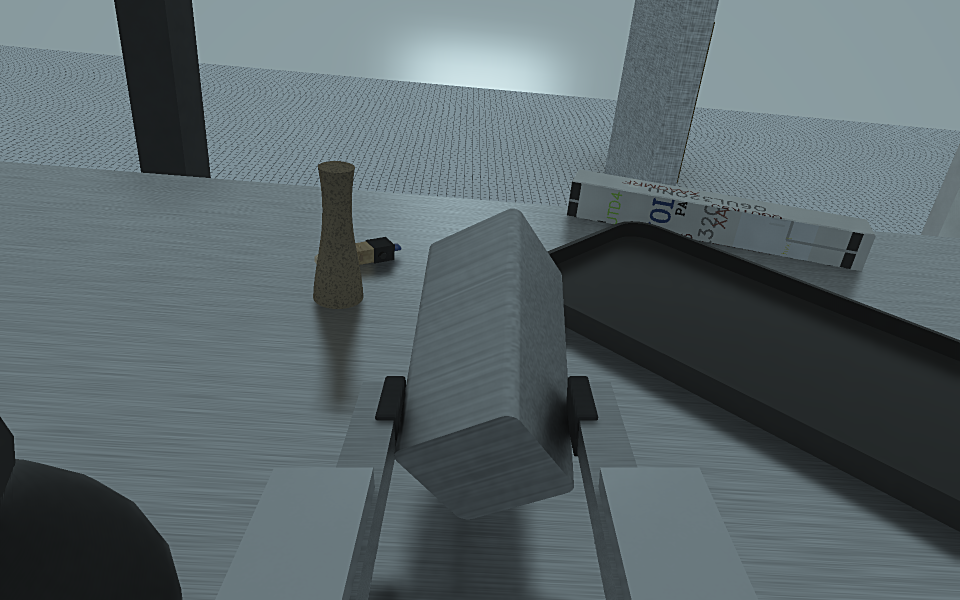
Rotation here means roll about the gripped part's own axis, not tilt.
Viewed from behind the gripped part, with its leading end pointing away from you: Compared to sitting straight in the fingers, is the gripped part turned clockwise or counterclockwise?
counterclockwise
